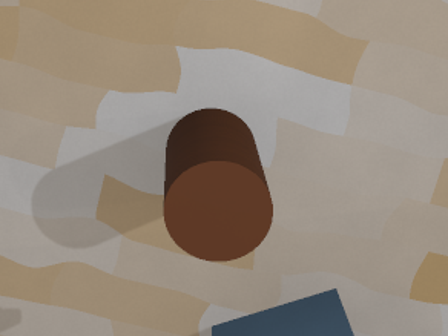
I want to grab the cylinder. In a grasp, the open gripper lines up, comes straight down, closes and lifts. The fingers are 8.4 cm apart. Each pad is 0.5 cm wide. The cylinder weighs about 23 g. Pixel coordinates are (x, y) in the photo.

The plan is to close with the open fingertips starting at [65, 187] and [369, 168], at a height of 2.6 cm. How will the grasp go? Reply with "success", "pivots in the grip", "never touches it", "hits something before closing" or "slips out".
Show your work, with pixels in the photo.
Way in: clear.
The fingers overlap it by 1.6 cm from their tips.
Width at the pads: 2.7 cm
Once gripped, the pads press on it head-on.
Weight: about 23 g
Center of mass: [214, 178], 0.2 cm horizontally from the middle of where it's gripped
The pads can hold that.
Answer: success
